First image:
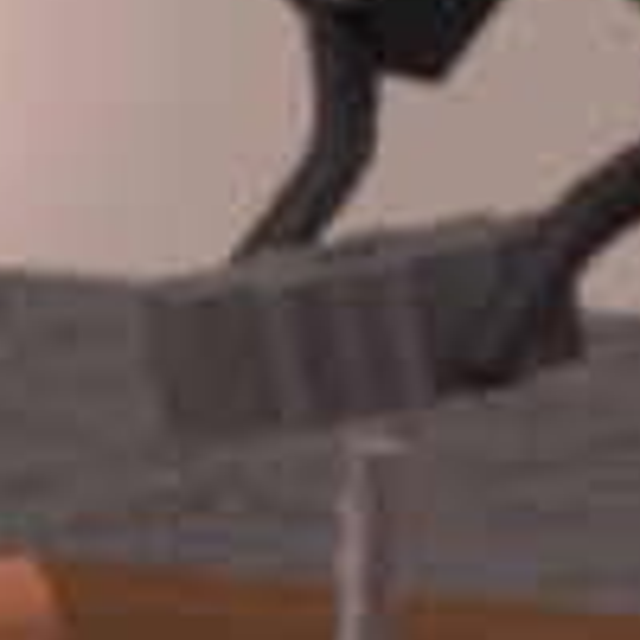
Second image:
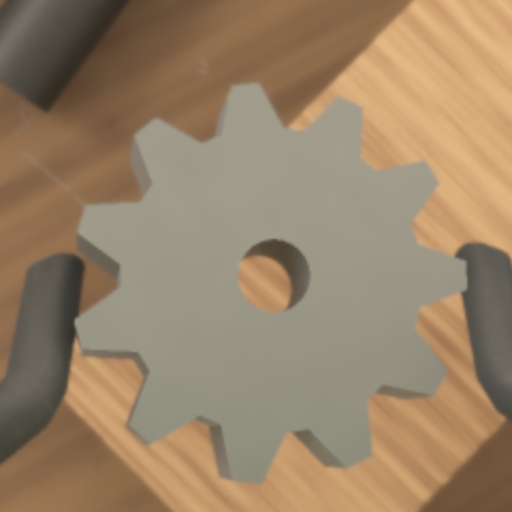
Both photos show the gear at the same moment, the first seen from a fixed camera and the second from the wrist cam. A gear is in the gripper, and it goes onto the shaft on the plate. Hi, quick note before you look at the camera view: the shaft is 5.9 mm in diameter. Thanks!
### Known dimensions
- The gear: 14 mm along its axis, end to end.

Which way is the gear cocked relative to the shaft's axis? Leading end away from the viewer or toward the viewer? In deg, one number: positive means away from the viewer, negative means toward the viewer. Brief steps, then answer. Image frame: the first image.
If it were straight, the gear would be seen about 79° from end-on
It's seen about 83° from end-on
Its rear end leans 83 - 79 = 4° away from the viewer, so its leading end points toward the viewer
So: -4
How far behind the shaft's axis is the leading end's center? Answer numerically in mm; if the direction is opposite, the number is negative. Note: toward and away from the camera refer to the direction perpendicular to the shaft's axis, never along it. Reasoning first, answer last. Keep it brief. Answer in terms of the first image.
Leading end at [379, 392], shaft at [375, 444]
Gap along the axis ≈ 8.5 mm
Pushed straight on, it lands at [374, 475]
Its miss has a component of 30.9 px toward the viewer
Scale that way ≈ 1.95 px/mm
Offset = 30.9 / 1.95 = 15.8 mm
So: -15.8
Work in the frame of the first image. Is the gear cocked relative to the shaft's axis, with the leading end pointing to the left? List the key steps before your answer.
Leading end at [379, 392]
10 mm back along its center line: [360, 294]
If it were straight, that would be at [384, 294]
The difference has a component of 24.0 px to the left
At about 9.98 px/mm, that's 24.0 / 9.98 = 2.4 mm
Its rear end leans asin(2.4 / 10) = 14° that way, so its leading end points to the right
So: no
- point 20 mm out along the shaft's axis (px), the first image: [386, 252]
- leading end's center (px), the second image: [258, 289]
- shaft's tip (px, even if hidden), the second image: [373, 343]
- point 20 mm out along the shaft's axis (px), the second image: [380, 365]
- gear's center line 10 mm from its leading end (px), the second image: [269, 280]
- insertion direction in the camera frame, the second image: [-0.02, 0.09, 1.00]
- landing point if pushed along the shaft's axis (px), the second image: [261, 284]
